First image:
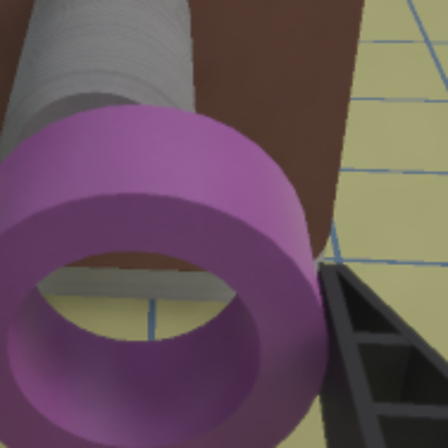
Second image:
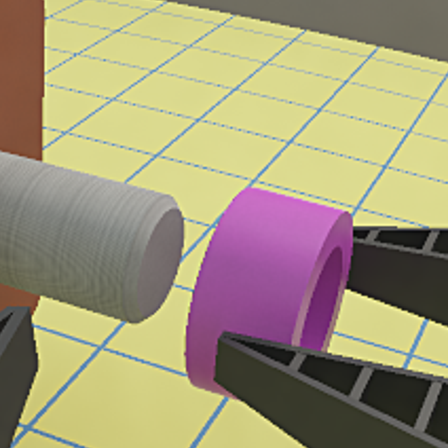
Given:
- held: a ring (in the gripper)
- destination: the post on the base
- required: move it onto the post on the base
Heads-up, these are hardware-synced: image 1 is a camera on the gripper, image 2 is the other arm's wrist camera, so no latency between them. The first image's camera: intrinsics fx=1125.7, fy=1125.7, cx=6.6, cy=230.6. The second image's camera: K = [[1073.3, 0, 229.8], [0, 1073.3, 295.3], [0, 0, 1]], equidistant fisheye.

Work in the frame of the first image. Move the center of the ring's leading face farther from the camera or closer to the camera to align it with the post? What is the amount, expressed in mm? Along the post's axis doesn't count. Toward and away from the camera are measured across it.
Closer, 4.8 mm
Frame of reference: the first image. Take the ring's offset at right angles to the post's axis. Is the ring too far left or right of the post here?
right
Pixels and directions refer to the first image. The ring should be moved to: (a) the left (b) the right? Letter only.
a
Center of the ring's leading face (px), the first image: (136, 253)
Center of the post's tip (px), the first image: (95, 168)
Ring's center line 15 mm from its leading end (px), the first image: (133, 332)
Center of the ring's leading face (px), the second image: (225, 287)
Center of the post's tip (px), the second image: (161, 262)
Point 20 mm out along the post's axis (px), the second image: (262, 291)
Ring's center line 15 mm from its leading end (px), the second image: (300, 308)
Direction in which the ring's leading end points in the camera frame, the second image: [-0.93, -0.27, 0.26]
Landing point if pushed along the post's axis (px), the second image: (172, 272)
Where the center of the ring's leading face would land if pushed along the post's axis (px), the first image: (138, 204)
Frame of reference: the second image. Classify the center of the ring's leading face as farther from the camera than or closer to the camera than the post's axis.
Farther
